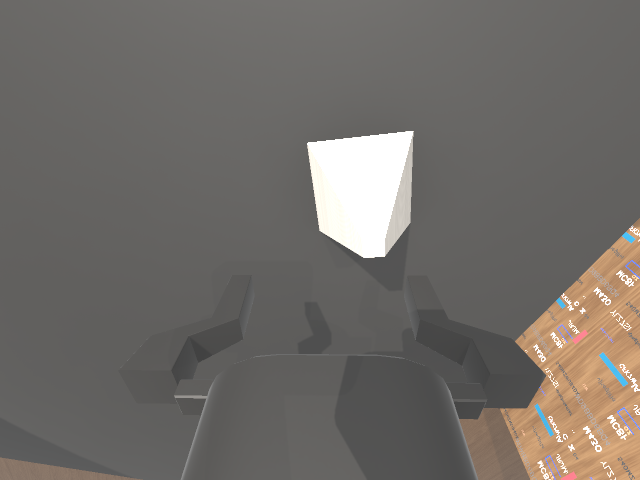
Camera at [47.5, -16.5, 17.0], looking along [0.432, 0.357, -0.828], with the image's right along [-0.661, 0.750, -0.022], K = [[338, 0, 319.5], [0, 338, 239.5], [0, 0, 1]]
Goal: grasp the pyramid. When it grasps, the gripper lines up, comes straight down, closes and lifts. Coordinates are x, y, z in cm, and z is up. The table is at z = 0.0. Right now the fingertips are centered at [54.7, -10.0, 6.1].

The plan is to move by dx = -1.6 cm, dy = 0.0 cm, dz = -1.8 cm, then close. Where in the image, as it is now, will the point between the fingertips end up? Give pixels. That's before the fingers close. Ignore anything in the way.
[352, 239]

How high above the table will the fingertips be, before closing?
4.3 cm

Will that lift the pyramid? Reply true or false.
true
